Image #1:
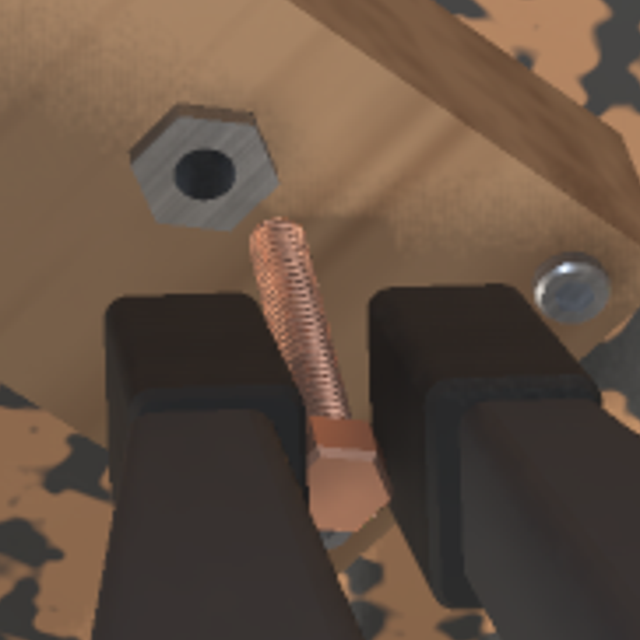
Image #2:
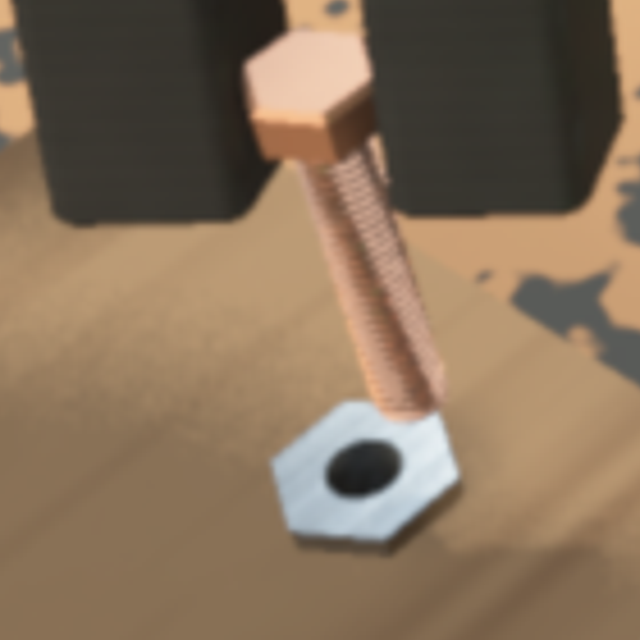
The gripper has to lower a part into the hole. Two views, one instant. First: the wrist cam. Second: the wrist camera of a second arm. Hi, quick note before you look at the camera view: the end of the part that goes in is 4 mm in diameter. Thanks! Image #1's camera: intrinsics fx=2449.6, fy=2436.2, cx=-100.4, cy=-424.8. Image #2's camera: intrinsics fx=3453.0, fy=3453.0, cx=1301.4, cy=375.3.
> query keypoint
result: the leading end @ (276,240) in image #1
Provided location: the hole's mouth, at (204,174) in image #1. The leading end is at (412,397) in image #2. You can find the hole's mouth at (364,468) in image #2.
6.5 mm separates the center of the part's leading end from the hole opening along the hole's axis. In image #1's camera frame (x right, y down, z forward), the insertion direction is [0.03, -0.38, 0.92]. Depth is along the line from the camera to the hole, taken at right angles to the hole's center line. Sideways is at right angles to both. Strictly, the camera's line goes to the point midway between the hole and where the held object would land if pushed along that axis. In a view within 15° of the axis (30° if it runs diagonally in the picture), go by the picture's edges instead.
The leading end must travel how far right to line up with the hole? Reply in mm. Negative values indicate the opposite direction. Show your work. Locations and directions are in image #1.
Leading end at (276,240), hole at (204,174)
Gap along the axis ≈ 6.5 mm
Pushed straight in, it lands at (266,182)
Its miss has a component of 59.5 px right
Scale that way ≈ 14.21 px/mm
Offset = 59.5 / 14.21 = 4.2 mm
Final answer: -4.2

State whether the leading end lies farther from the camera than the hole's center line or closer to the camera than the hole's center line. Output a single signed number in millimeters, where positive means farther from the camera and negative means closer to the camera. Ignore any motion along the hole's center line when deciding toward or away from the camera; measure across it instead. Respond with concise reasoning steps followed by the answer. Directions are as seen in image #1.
Image #1: leading end at (276,240), hole at (204,174)
Image #2: leading end at (412,397), hole at (364,468)
Let g be the gap along the axis, d the offset away from image #1's camera, and s the offset to the right in image #1
s ≈ 4.2 mm
In image #1 it looks 4.9 mm out along the axis: 0.6 g + 0.8 d - 0.02 s = 4.9
In image #2 it looks 2.6 mm out along the axis: 0.69 g - 0.7 d - 0.2 s = 2.6
Solving: g = 6.4 mm, d = 1.4 mm
Final answer: 1.4

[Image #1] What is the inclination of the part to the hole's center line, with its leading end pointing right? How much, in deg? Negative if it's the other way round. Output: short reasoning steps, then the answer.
Leading end at (276,240)
20 mm back along its center line: (326,448)
If it were straight, that would be at (314,448)
The difference has a component of 11.9 px right
At about 16.57 px/mm, that's 11.9 / 16.57 = 0.7 mm
Its rear end leans asin(0.7 / 20) = 2° that way, so its leading end points left
Final answer: -2
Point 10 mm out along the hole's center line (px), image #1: (217,265)
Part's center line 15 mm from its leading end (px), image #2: (349,200)
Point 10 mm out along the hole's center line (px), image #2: (315,347)
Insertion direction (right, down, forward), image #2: [0.05, 0.66, 0.75]
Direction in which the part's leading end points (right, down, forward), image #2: [0.01, 0.66, 0.75]
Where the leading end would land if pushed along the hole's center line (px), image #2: (441,475)
